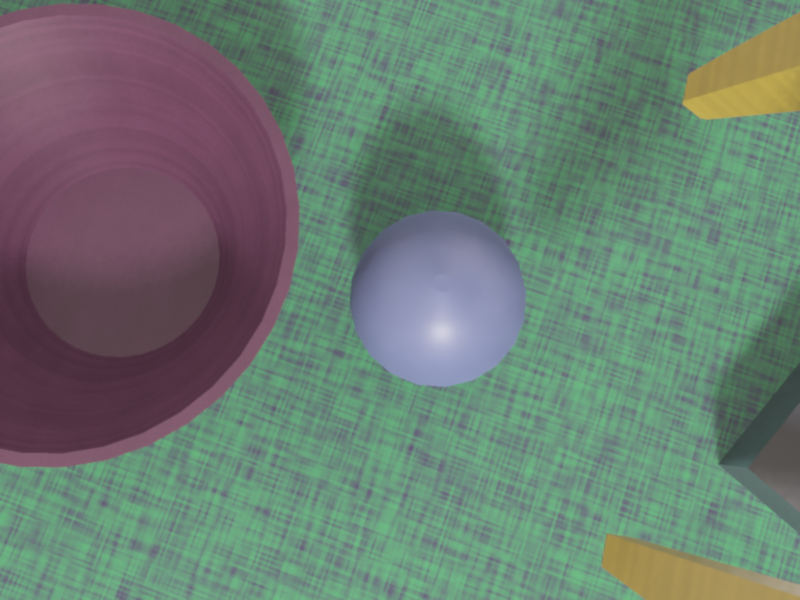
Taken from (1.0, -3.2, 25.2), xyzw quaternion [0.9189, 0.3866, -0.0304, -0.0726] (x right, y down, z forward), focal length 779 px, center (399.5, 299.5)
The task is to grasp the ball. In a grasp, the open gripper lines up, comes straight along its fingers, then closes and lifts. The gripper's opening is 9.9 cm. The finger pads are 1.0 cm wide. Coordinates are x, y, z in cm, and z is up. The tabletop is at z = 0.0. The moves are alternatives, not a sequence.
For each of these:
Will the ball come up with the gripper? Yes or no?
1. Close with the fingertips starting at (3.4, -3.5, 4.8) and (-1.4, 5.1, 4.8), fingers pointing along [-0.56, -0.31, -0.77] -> No
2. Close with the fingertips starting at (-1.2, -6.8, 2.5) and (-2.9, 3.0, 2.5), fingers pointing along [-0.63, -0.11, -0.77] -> Yes
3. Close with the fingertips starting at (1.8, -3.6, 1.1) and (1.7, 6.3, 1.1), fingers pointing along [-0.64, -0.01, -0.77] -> No
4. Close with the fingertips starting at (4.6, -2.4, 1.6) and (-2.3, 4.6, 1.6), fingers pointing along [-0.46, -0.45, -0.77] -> No
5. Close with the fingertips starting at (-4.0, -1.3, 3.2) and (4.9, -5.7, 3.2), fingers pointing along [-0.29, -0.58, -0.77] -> No
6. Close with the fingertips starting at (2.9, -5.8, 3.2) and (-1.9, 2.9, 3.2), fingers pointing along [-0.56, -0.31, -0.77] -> Yes
